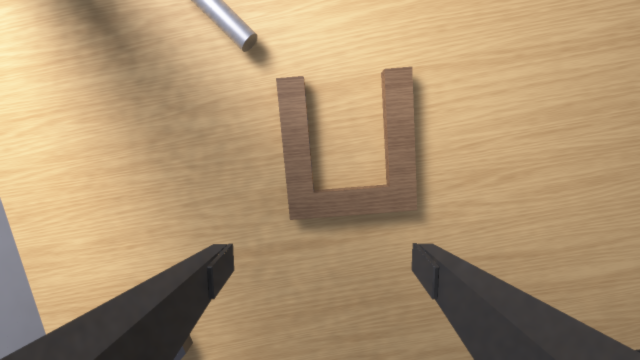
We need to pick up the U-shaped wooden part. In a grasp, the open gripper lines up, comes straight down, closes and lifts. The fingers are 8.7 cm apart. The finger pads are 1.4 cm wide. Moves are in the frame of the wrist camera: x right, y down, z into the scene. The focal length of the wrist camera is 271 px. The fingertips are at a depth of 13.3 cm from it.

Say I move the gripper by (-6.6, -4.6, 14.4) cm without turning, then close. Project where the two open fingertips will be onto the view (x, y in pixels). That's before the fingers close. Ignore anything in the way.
(214, 172) and (299, 171)

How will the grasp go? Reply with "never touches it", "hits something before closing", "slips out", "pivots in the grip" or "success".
hits something before closing

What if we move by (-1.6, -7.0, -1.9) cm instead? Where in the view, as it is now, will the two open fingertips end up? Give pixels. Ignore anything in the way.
(182, 102) and (388, 101)

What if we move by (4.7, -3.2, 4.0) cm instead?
(327, 188) and (464, 188)

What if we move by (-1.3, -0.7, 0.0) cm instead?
(207, 242) and (384, 241)

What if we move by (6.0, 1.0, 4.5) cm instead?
(346, 253) and (479, 253)

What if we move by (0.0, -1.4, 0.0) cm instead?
(234, 228) and (411, 227)

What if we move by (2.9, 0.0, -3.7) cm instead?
(281, 286) and (528, 286)

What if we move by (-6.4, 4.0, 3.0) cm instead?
(144, 309) and (288, 309)

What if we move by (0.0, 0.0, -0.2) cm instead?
(232, 258) and (413, 257)
